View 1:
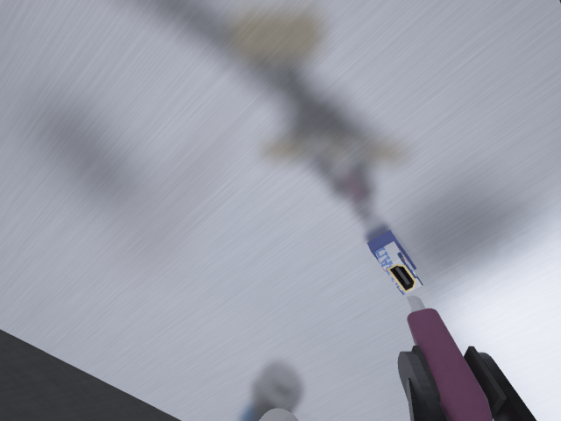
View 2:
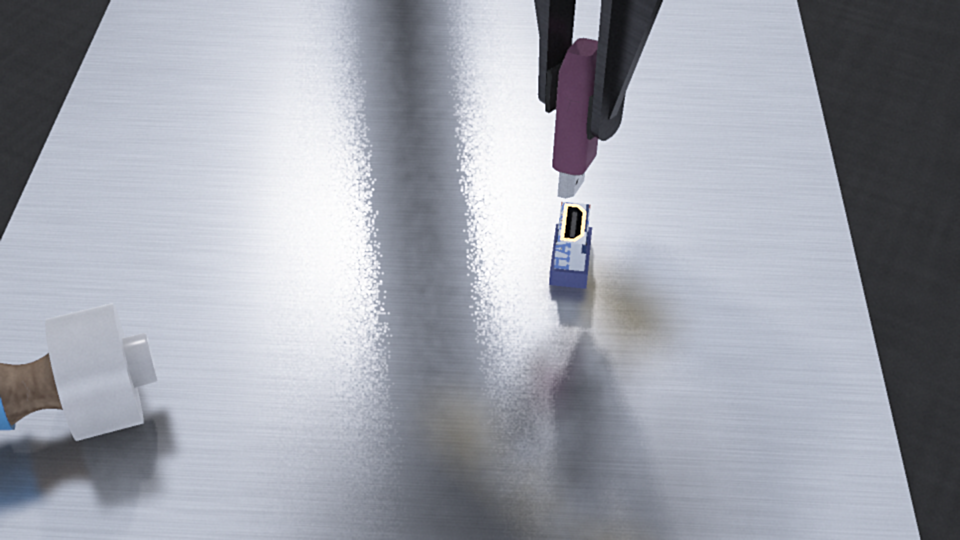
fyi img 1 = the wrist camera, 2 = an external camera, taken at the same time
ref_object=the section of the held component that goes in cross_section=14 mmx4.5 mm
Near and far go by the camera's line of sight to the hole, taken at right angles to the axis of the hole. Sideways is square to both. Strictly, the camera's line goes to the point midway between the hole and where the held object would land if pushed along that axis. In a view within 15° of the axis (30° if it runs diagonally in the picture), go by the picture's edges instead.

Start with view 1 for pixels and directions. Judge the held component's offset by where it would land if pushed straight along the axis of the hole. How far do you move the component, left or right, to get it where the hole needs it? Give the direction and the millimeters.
1.2 mm right

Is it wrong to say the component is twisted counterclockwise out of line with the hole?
Yes

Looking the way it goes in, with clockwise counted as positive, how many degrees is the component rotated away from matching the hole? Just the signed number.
+15.2

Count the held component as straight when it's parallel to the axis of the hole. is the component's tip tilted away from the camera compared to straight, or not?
yes

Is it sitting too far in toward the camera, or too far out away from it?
Too far out away from it

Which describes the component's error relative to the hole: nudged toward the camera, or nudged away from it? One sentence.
It's nudged away from the camera.

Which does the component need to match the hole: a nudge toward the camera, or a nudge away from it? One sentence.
It needs a nudge toward the camera.
